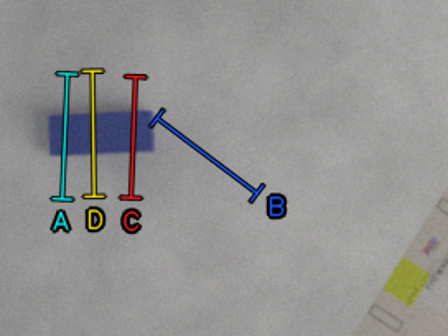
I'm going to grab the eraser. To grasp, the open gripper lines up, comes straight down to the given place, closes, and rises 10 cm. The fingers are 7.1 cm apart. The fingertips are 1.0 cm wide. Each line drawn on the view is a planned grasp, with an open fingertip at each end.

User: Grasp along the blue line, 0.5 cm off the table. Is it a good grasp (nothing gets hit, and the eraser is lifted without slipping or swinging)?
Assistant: No.
